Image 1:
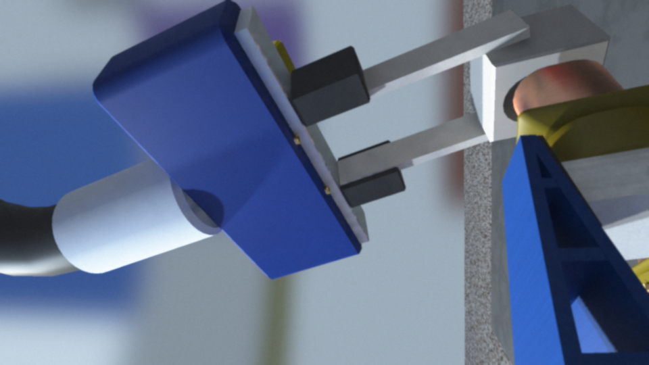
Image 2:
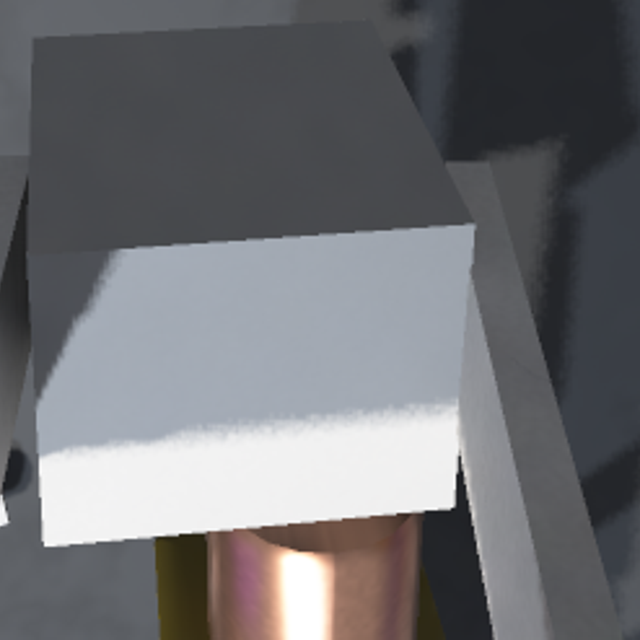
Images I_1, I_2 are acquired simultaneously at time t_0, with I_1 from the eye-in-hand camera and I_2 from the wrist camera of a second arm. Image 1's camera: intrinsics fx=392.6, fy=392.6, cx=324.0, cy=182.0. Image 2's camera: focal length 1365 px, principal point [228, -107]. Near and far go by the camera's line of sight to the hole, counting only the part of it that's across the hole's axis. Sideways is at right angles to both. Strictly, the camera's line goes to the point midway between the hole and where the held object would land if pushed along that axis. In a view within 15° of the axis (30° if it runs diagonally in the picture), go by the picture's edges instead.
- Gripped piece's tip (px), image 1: [557, 88]
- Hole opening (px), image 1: [544, 96]
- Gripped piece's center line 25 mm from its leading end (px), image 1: [586, 132]
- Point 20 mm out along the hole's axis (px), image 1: [567, 126]
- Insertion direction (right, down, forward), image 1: [-0.01, -0.70, 0.72]
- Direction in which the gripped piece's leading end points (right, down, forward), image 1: [0.04, -0.71, 0.70]
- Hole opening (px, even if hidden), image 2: [226, 386]
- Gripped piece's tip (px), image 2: [311, 452]
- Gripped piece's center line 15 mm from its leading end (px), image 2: [309, 565]
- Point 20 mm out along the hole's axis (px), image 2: [226, 534]
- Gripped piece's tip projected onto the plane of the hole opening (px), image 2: [313, 381]
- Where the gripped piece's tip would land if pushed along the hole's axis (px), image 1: [546, 75]
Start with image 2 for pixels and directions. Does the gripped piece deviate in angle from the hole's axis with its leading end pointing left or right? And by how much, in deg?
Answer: 0 deg
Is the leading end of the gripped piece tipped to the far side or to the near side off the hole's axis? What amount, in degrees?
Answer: 3 deg to the far side
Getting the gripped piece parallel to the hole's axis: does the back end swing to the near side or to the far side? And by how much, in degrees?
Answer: 3 deg to the far side
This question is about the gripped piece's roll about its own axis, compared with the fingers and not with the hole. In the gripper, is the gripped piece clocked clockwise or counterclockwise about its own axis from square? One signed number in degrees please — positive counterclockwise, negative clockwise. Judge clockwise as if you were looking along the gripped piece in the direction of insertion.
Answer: 15
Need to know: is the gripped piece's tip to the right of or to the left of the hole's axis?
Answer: Right
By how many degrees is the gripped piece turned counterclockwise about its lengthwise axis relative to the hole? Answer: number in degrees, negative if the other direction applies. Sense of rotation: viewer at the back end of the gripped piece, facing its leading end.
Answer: 2
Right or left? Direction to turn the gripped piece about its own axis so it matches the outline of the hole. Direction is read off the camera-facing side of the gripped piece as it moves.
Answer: Right
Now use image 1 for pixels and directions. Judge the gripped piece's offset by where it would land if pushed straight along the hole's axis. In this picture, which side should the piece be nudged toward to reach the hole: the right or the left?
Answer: It should be nudged toward the left.
